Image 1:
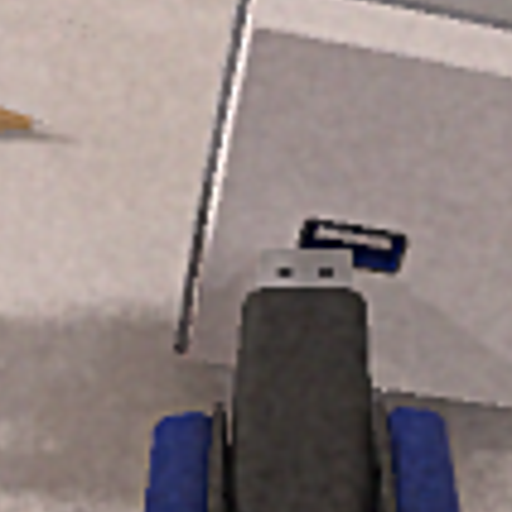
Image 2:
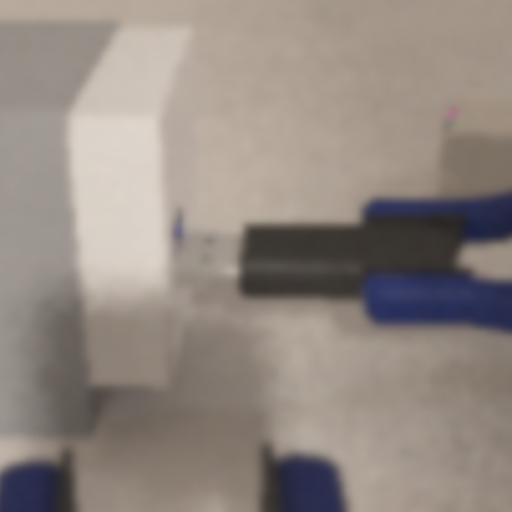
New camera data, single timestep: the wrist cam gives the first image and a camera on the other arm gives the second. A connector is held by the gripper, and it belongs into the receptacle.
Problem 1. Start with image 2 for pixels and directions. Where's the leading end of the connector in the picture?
(178, 258)

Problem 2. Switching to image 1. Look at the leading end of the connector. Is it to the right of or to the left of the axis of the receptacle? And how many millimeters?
left, 6 mm

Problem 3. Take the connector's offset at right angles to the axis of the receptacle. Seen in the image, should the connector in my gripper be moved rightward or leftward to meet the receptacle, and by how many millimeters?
Rightward, 6 mm

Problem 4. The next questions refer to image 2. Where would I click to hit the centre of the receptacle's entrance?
(177, 231)

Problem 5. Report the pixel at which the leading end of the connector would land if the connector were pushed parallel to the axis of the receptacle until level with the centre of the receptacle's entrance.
(175, 258)

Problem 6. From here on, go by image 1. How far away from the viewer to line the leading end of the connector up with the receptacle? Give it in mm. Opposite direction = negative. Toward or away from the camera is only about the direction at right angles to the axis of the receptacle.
-2

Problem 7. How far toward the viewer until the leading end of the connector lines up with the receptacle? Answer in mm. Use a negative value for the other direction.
+2

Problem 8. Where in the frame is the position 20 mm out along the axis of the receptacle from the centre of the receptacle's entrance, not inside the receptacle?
(359, 339)

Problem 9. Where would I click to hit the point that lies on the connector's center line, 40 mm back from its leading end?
(300, 473)

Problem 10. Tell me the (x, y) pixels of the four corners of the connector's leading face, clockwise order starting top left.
(260, 248), (352, 248), (352, 277), (261, 277)

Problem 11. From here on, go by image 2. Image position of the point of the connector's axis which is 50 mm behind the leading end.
(448, 263)

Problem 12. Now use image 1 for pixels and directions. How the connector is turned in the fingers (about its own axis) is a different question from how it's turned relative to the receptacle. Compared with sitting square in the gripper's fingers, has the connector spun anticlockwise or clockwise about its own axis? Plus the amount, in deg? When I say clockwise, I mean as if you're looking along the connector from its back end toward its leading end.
0.0°

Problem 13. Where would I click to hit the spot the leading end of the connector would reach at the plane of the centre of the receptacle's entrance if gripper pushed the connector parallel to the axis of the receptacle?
(306, 260)

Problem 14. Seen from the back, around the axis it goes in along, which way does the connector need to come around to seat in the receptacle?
Clockwise

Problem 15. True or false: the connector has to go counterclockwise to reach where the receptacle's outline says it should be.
False.

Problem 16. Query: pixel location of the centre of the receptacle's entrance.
(352, 246)

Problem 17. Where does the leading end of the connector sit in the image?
(306, 262)

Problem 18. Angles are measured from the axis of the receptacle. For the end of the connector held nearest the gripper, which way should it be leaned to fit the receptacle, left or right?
right

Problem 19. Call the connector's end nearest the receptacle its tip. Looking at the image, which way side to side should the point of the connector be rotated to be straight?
Left

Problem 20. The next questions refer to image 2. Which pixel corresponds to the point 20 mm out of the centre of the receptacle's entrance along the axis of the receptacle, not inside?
(283, 232)

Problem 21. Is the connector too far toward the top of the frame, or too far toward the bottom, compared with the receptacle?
Too far toward the bottom
